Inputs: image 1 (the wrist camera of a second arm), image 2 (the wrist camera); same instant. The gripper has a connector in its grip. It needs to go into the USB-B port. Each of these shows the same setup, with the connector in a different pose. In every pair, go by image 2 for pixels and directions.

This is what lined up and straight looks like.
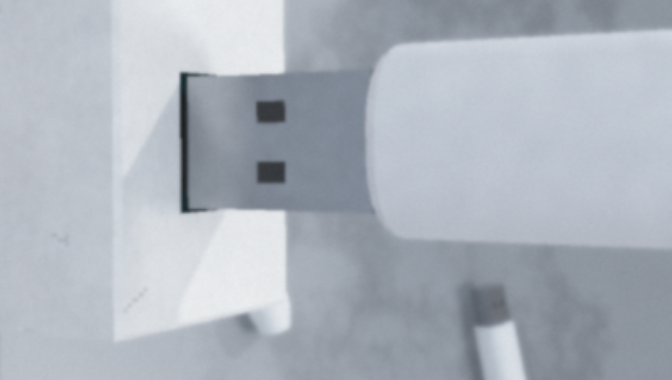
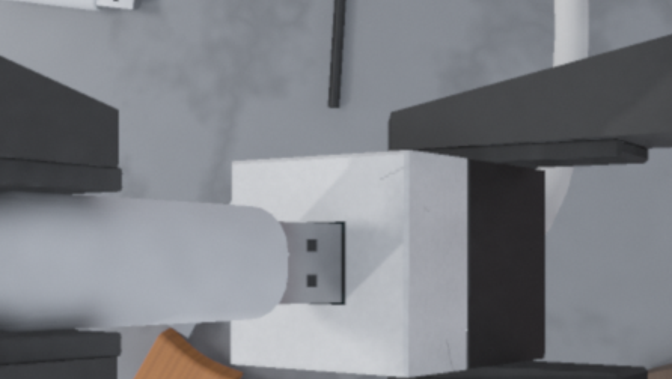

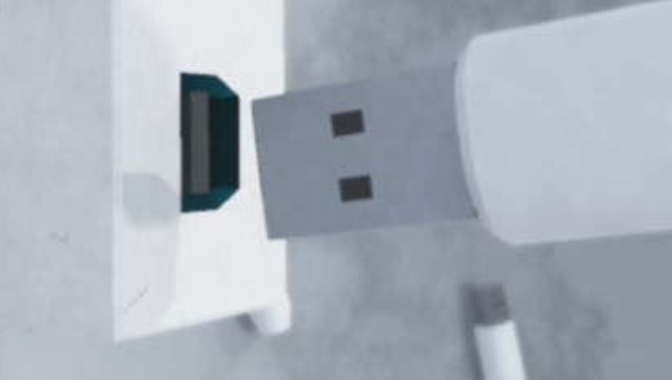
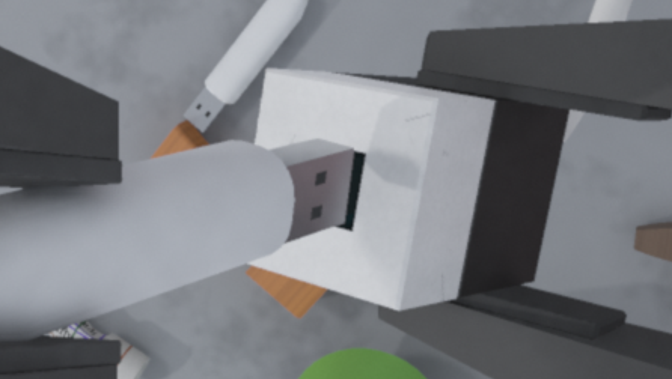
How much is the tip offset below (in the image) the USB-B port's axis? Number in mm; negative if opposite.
-0.9

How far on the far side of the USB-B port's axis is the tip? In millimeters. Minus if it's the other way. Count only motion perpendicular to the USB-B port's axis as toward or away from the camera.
-3.3

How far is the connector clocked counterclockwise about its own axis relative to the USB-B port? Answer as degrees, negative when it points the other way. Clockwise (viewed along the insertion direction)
-3

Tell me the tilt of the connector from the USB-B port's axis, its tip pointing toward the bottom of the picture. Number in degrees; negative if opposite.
-8
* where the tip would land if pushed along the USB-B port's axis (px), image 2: (354, 175)

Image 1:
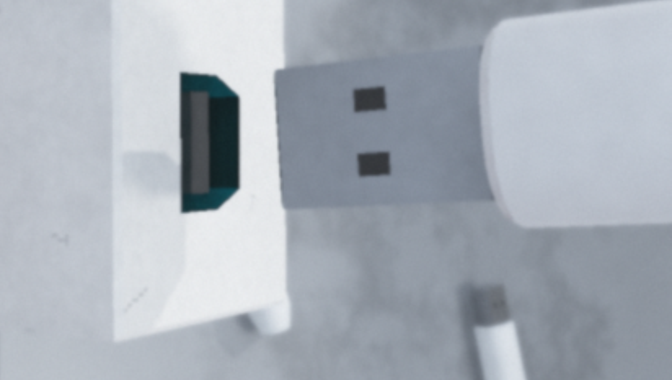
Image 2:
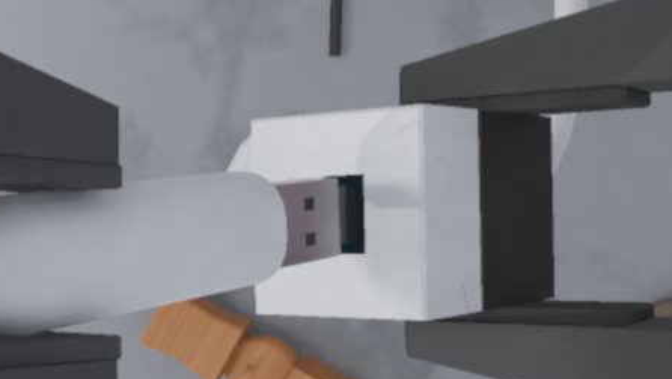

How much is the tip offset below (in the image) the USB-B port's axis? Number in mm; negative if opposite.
0.1

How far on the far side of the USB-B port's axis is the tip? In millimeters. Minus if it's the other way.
-1.5

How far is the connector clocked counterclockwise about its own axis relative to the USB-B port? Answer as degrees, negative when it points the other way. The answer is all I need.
-1

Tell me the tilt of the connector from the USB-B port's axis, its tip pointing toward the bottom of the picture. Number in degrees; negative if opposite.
-4
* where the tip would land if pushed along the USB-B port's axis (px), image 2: (344, 215)

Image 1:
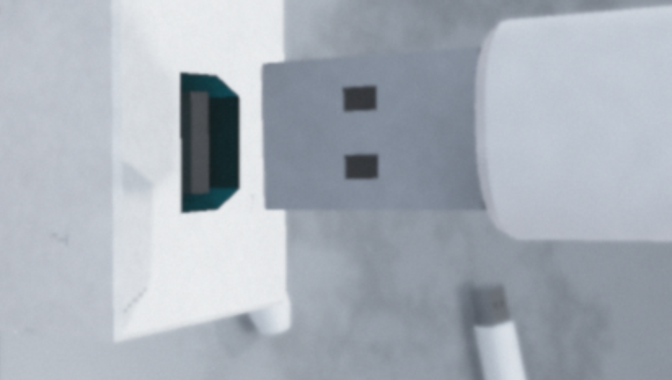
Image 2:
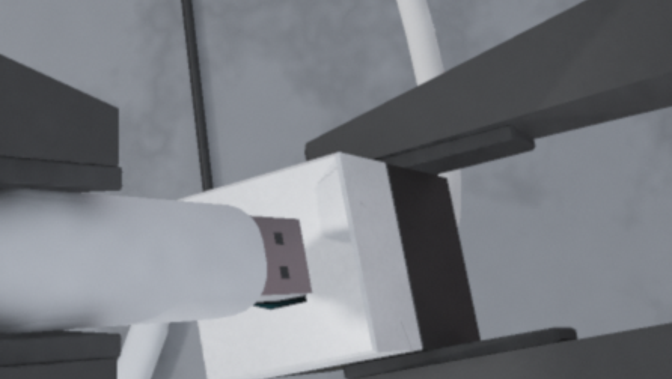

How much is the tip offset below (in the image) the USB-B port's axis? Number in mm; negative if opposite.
-1.1

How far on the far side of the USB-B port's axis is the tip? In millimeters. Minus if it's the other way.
-4.9

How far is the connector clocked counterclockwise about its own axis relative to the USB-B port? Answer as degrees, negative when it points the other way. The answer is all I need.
-2

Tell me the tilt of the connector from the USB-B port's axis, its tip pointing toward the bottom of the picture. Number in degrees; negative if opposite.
-1
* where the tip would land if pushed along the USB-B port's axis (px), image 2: (309, 264)
